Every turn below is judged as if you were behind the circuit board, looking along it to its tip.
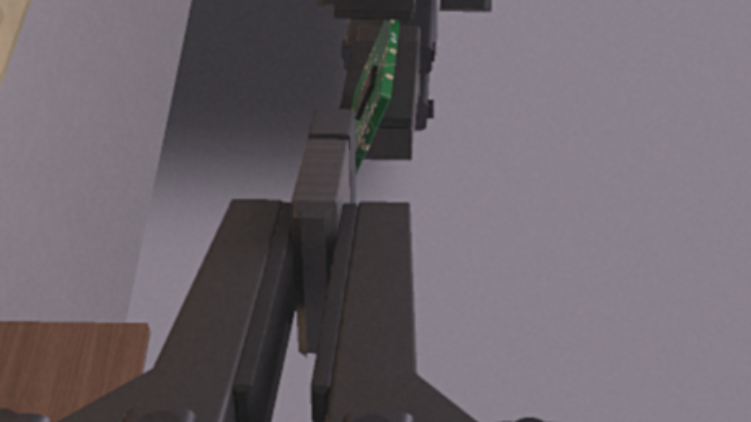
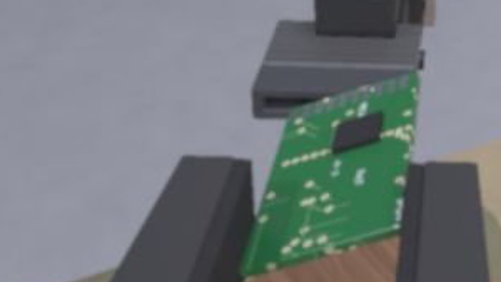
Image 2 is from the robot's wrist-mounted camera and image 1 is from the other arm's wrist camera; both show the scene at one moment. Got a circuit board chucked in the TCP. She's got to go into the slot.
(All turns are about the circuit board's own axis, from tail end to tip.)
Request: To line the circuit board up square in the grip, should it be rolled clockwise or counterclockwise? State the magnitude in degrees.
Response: 21° clockwise
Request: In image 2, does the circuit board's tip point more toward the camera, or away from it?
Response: Away
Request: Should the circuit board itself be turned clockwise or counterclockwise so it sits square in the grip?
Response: Clockwise
